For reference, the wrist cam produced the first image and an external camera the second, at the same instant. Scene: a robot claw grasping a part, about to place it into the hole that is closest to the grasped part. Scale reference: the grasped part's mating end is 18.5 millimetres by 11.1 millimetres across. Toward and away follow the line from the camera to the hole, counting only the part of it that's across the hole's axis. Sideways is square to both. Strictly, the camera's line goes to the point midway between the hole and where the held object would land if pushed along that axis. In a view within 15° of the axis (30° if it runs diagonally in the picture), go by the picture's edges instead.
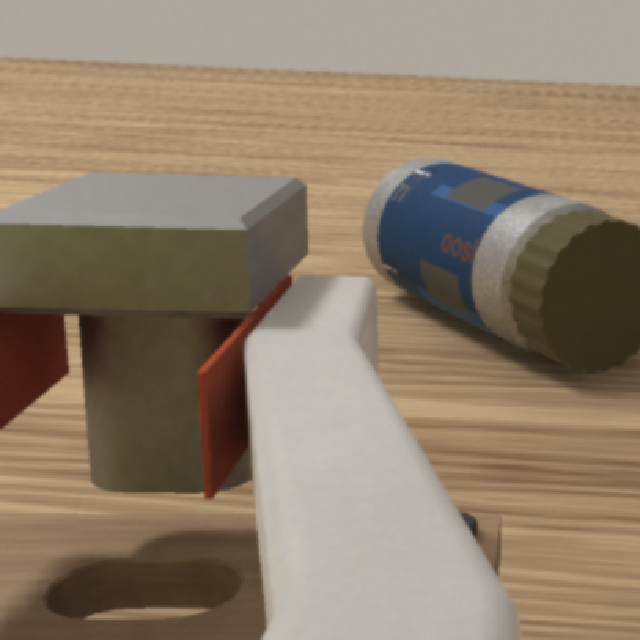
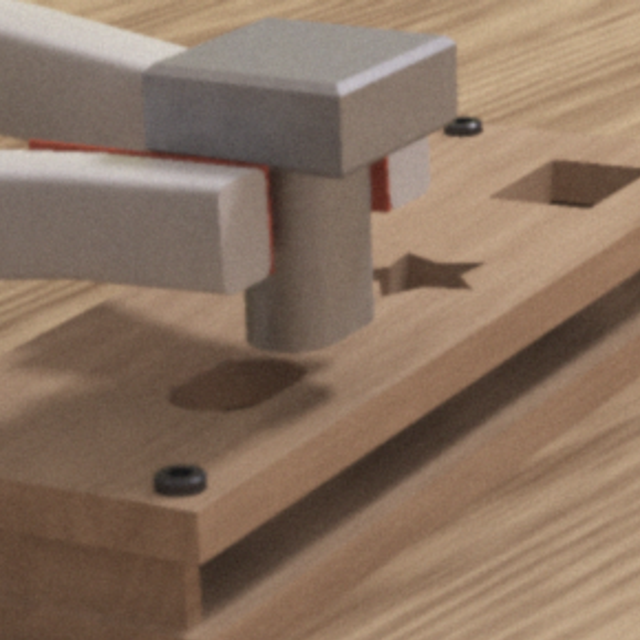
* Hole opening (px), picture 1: (145, 586)
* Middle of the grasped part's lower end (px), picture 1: (176, 473)
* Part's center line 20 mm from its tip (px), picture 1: (166, 307)
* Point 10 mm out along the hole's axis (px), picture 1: (139, 502)
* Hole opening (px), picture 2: (236, 383)
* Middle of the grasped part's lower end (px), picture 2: (310, 328)
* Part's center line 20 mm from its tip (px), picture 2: (304, 162)
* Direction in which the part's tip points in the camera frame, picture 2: [0.04, 0.91, 0.40]
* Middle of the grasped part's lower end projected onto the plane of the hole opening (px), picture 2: (313, 396)
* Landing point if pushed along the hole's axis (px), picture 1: (180, 539)
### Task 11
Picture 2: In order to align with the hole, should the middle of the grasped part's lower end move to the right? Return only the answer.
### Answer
No
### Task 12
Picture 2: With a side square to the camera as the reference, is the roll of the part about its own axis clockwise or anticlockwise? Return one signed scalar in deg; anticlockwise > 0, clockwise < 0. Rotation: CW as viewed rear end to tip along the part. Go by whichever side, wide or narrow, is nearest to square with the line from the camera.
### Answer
-32
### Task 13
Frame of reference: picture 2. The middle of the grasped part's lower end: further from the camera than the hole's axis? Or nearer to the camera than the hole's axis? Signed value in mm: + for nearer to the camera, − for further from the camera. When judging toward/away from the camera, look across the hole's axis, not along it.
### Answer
6
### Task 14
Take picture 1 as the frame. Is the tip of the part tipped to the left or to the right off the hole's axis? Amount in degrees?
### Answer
0°
